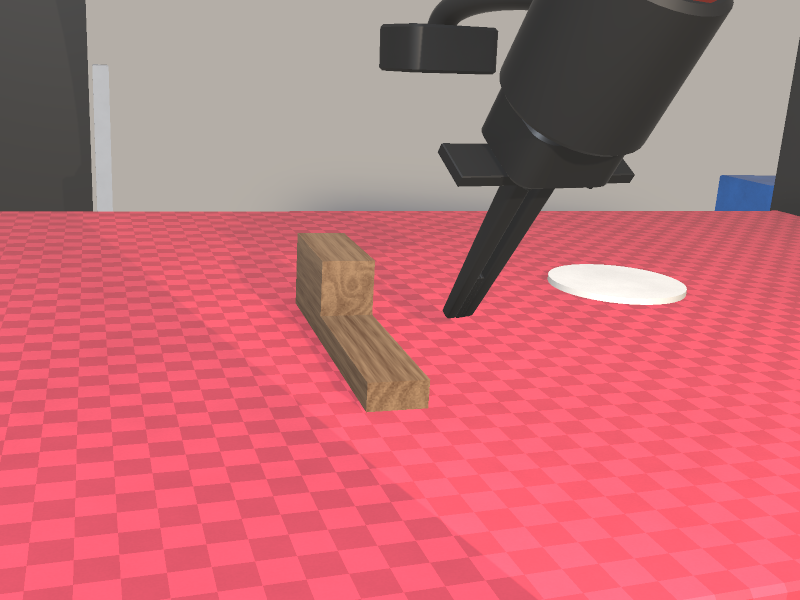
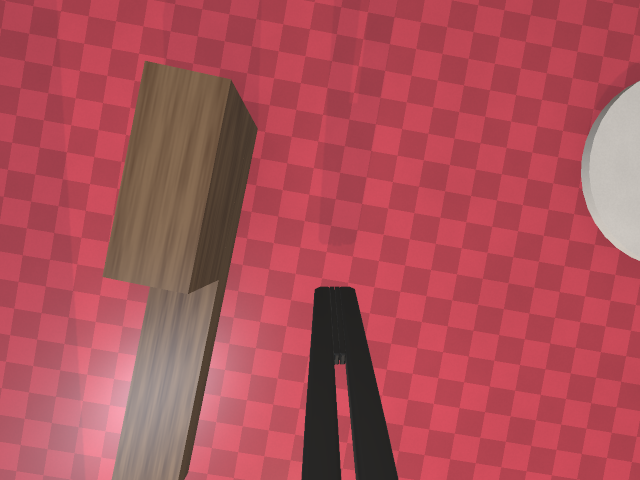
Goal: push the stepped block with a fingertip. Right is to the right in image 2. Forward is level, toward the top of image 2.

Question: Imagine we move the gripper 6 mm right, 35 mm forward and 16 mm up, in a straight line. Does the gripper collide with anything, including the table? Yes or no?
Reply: No

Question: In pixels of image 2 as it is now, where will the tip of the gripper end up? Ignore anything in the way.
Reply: [354, 203]

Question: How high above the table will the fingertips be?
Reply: 27 mm
